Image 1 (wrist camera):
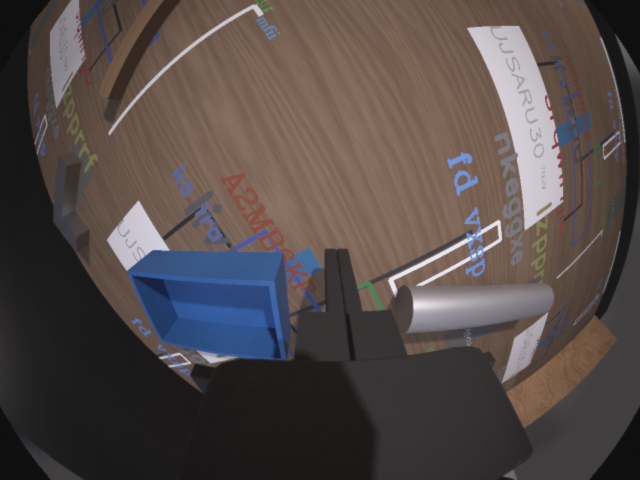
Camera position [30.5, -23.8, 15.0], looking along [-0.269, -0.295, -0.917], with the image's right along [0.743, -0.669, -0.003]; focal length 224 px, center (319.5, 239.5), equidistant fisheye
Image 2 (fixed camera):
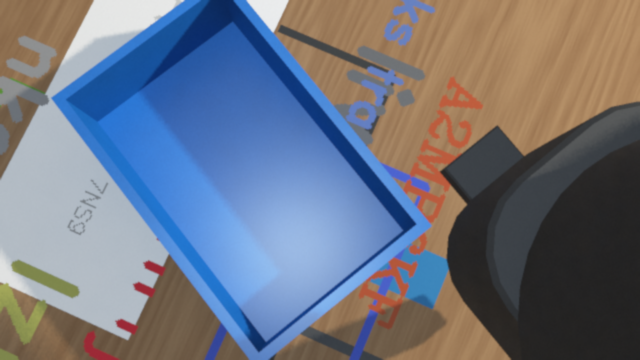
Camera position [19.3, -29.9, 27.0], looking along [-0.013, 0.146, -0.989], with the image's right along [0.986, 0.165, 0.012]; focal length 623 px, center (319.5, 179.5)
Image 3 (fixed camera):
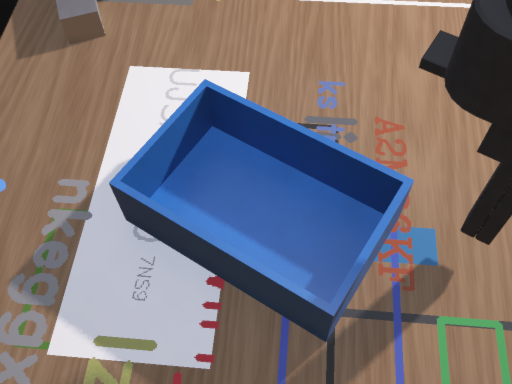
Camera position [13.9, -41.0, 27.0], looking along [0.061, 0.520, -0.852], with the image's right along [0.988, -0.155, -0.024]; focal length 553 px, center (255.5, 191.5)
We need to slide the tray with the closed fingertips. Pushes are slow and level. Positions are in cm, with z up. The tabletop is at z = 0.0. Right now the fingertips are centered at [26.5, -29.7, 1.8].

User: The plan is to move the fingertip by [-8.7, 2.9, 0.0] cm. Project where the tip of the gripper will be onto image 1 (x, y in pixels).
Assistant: [227, 297]

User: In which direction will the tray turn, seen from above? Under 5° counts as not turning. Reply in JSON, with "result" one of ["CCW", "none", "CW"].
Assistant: {"result": "none"}
